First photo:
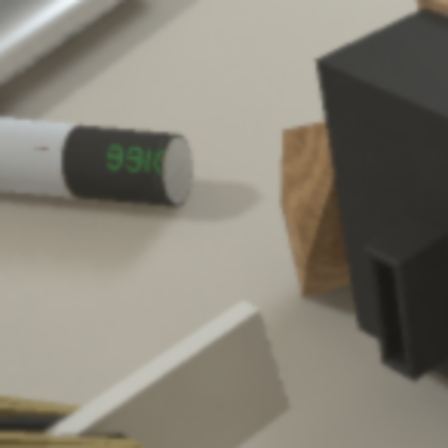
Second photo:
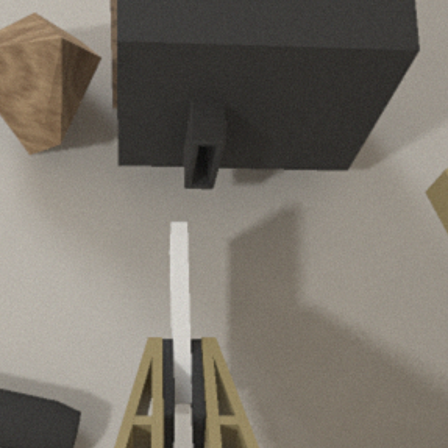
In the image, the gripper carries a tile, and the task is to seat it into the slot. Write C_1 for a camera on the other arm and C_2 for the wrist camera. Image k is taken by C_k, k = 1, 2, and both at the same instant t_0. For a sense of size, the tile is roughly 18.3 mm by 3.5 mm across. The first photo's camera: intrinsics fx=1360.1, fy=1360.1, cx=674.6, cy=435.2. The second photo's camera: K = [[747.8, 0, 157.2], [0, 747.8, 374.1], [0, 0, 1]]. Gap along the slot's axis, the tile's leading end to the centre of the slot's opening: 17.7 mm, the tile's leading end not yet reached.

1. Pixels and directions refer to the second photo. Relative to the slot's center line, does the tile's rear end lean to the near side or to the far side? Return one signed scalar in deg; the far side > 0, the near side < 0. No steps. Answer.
2.8

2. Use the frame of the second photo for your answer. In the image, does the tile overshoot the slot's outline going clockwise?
No.

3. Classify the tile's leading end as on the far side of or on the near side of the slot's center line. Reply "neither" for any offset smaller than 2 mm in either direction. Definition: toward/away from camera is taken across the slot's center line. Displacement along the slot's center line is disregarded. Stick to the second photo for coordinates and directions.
neither

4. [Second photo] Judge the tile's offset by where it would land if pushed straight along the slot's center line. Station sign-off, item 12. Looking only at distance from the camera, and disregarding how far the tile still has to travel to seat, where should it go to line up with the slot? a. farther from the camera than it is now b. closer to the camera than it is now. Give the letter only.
a

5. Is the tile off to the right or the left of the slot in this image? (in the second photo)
The left

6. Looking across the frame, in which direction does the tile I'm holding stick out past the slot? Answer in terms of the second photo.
To the left.
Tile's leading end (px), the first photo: [267, 355]
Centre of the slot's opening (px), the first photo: [389, 316]
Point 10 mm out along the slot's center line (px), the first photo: [338, 349]
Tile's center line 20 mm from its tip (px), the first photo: [154, 436]
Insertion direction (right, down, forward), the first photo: [0.60, -0.53, 0.61]
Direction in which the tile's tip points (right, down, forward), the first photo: [0.58, -0.57, 0.58]
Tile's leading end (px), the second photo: [178, 236]
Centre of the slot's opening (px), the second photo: [203, 167]
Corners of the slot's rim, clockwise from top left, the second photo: [199, 146], [217, 146], [207, 186], [191, 186]
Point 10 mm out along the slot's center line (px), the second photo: [204, 207]
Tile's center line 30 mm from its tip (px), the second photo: [181, 366]
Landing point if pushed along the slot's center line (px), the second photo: [177, 165]
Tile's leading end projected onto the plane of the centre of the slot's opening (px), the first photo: [359, 297]

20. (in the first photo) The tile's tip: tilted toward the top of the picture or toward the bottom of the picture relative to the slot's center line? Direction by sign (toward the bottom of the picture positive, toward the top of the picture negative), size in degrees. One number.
-2.8

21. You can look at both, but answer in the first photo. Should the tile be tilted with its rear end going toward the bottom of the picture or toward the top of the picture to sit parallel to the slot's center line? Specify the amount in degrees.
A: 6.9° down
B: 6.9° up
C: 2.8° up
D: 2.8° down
C
